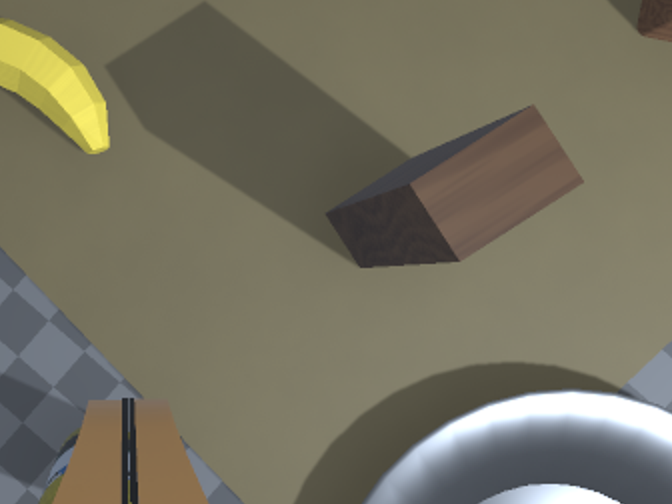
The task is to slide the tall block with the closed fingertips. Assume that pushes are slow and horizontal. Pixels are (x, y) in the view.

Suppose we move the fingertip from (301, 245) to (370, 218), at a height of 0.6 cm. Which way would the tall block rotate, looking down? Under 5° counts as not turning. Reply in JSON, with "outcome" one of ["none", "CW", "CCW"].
{"outcome": "none"}
